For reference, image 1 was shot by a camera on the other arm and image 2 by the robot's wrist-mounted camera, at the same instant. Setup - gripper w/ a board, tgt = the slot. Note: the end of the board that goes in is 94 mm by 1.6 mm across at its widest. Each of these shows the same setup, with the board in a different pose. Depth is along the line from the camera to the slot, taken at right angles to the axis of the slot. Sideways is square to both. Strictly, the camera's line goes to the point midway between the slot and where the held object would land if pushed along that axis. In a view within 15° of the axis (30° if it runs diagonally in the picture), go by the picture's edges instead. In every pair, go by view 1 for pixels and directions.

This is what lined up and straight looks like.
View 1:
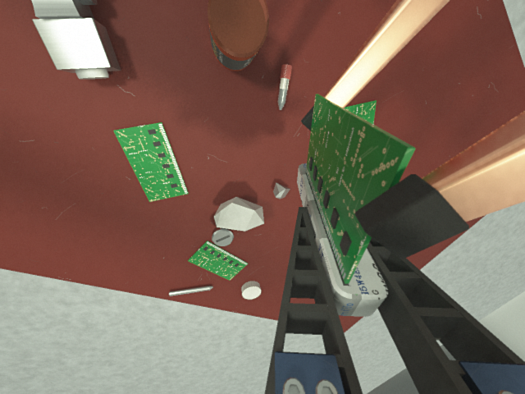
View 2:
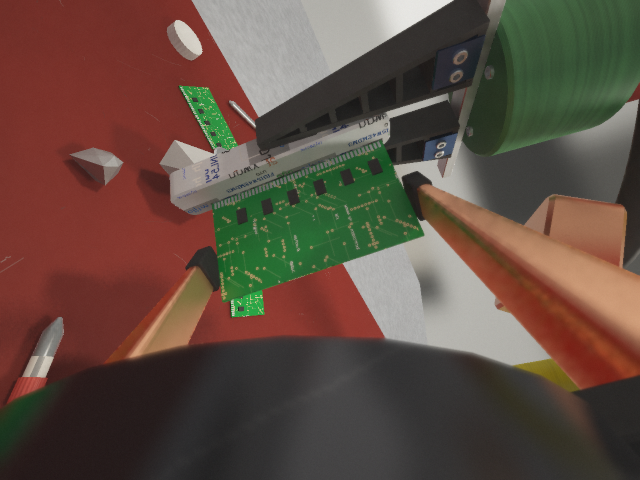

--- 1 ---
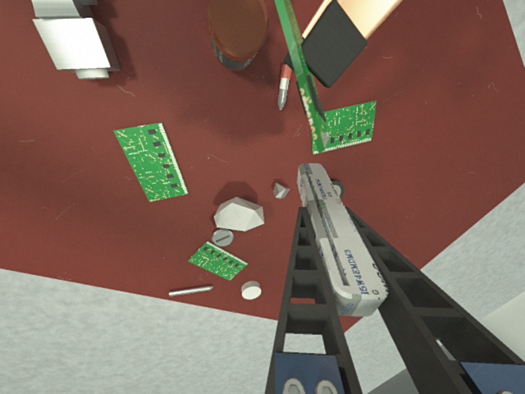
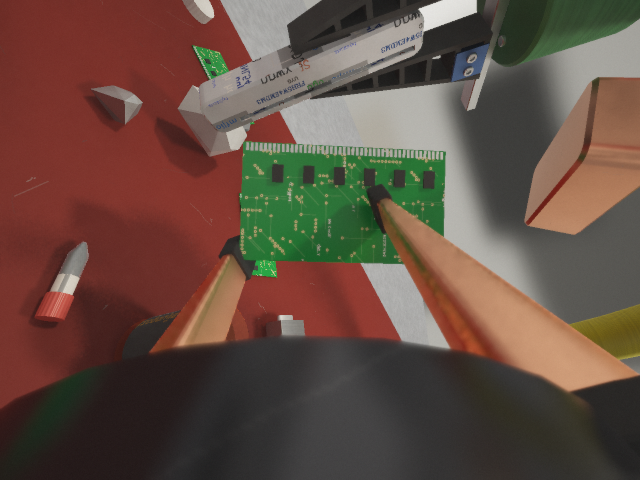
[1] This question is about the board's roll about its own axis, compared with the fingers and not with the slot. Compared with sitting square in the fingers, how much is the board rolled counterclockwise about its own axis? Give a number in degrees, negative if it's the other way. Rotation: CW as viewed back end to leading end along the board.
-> -10.8
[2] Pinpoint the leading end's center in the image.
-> (326, 141)
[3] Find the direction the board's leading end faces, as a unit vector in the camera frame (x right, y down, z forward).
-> [0.35, 0.91, 0.22]
